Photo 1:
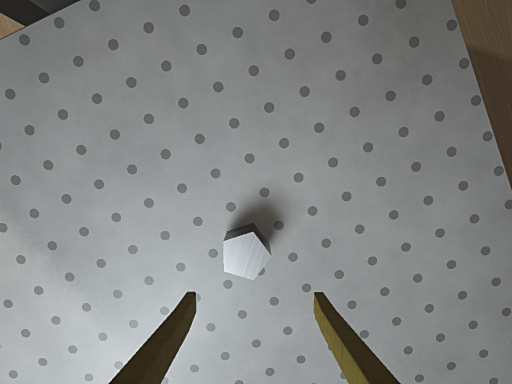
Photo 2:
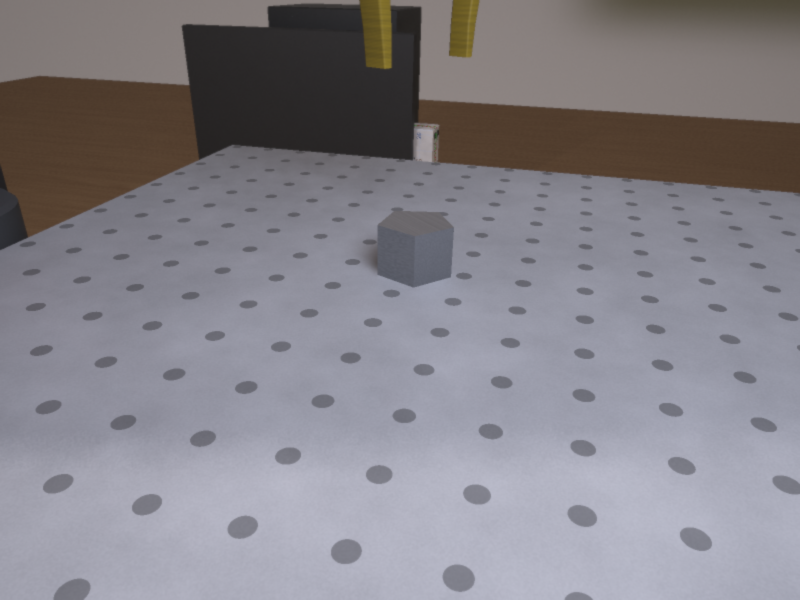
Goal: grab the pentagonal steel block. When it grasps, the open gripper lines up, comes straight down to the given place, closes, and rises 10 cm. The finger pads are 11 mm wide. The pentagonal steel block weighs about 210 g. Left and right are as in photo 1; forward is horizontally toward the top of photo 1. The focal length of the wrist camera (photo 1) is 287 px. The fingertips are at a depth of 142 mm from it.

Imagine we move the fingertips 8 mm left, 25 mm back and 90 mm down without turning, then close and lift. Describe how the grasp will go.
A finger catches its edge, and pushes it aside.

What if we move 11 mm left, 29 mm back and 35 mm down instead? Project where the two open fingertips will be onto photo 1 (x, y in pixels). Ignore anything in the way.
[192, 316] and [284, 316]

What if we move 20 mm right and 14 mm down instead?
[238, 288] and [345, 288]
